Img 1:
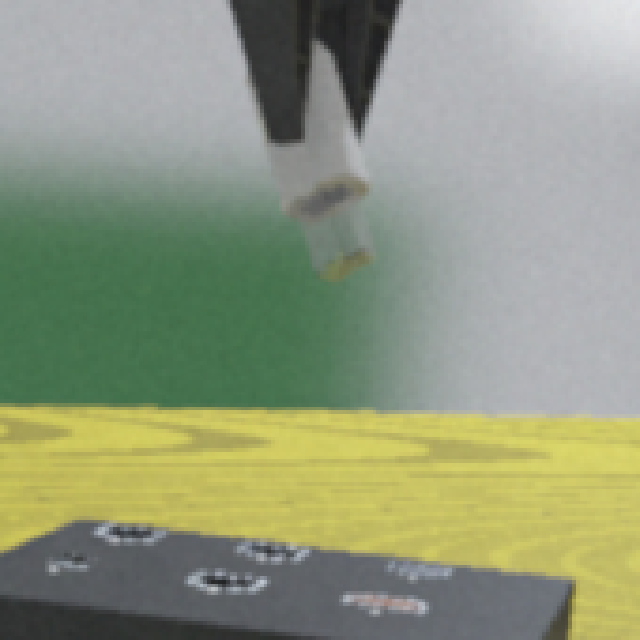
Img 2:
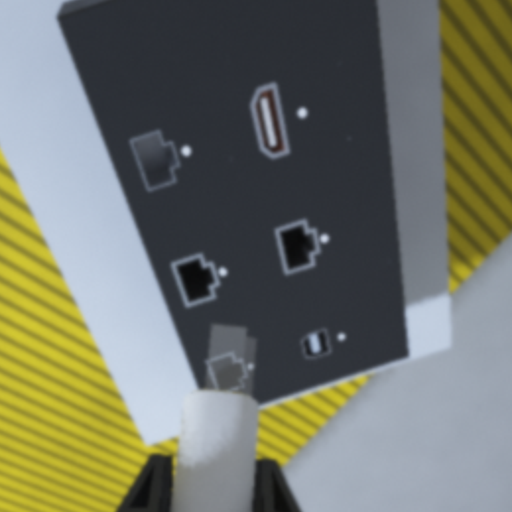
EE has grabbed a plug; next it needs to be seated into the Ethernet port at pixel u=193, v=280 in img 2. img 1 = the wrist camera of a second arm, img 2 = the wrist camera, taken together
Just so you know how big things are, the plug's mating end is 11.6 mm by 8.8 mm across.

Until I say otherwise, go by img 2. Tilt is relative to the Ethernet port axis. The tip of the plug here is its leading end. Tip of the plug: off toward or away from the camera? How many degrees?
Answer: Toward, 27°
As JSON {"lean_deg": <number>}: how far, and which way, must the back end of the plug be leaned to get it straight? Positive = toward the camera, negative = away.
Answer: {"lean_deg": 27}
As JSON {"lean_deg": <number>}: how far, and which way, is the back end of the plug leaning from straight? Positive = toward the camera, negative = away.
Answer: {"lean_deg": -27}
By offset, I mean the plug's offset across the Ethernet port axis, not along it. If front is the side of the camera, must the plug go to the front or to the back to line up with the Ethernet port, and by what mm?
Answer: To the back, 14.6 mm.
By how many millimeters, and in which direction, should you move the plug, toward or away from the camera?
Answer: 14.6 mm away from the camera
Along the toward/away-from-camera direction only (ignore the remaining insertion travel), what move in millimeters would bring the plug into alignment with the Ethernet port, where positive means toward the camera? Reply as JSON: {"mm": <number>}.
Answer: {"mm": -14.6}
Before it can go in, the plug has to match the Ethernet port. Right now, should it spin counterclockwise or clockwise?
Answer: counterclockwise
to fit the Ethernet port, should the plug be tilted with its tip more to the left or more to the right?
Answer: left
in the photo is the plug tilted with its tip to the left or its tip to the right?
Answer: right
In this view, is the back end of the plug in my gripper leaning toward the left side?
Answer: Yes
